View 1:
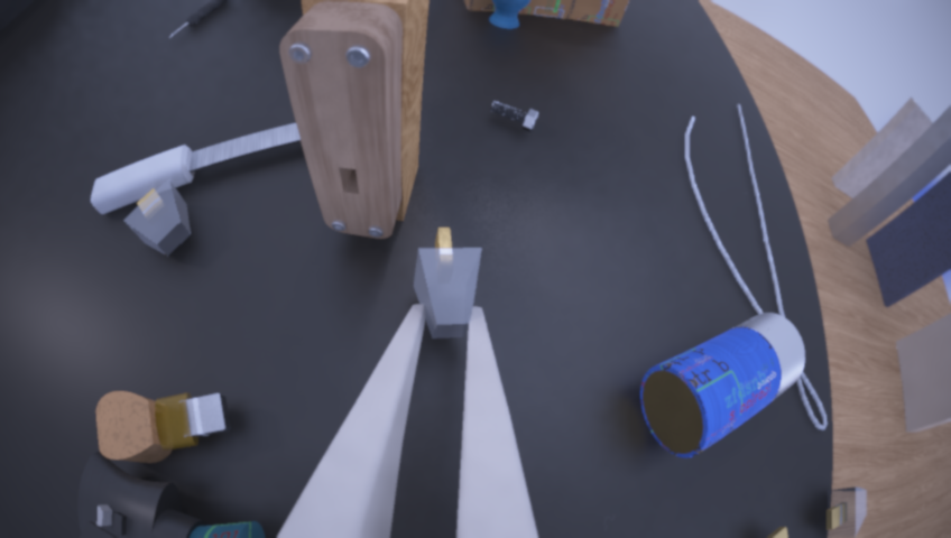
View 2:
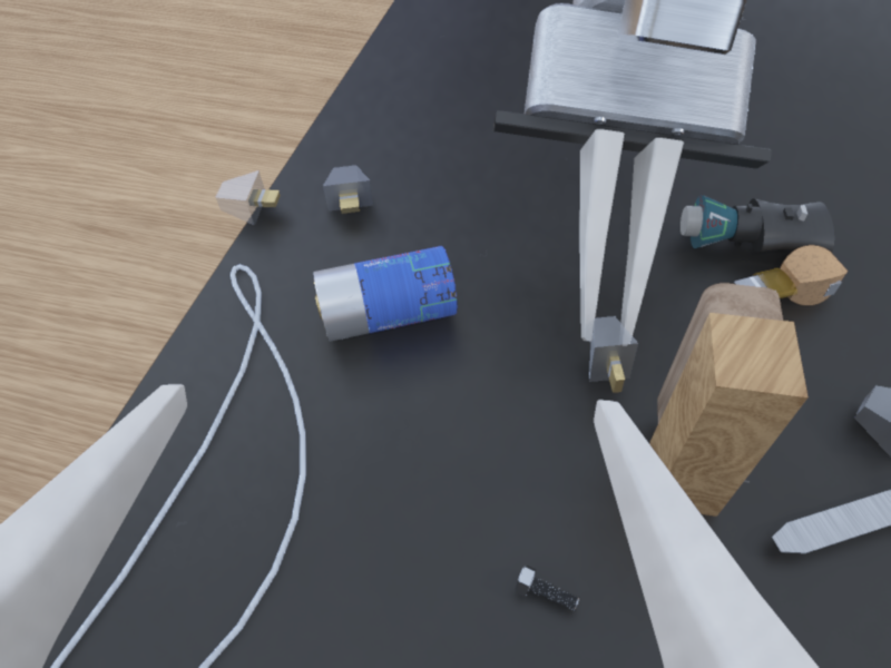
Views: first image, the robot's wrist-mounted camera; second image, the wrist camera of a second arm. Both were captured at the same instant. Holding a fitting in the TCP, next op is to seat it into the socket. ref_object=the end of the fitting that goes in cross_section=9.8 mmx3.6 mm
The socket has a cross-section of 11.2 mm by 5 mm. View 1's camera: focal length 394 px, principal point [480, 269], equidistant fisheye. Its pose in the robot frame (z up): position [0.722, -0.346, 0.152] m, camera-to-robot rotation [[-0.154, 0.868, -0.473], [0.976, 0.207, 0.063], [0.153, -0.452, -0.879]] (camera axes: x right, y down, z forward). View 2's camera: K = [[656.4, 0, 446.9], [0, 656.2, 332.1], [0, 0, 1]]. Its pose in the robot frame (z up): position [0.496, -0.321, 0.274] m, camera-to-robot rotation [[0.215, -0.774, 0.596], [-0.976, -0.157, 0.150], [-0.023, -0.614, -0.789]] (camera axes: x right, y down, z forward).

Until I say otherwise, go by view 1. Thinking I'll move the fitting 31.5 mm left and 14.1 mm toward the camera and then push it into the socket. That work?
No. Tilt the fitting's tail end 13.2 deg left, pivoting on its leading end. Twist it 3.1 deg counterclockwise, as seen from its tail end. Then make that move, and slide it straight in.

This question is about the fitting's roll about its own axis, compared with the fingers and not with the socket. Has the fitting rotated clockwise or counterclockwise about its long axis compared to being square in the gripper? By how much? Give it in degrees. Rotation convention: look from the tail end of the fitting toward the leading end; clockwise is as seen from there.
Clockwise, 10.3 deg
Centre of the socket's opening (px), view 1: [349, 181]
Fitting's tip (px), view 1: [442, 235]
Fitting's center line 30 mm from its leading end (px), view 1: [449, 325]
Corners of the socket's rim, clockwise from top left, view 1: [338, 167], [355, 169], [359, 194], [343, 192]
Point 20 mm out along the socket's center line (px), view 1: [327, 240]
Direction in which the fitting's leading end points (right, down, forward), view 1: [-0.12, -0.90, 0.43]
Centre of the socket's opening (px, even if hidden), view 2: [703, 369]
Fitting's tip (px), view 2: [618, 386]
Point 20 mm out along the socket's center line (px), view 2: [700, 329]
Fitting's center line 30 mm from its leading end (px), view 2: [603, 329]
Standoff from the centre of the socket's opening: 0.7 mm
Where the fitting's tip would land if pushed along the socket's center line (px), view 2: [618, 387]
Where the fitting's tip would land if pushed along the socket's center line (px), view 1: [442, 233]
